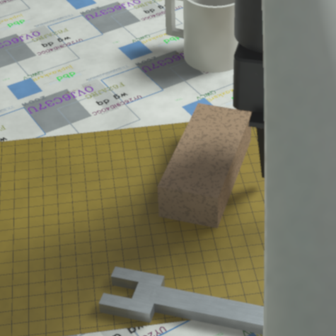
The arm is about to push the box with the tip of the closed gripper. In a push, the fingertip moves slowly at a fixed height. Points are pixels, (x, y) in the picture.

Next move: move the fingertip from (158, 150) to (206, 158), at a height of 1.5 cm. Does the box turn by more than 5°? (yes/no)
yes
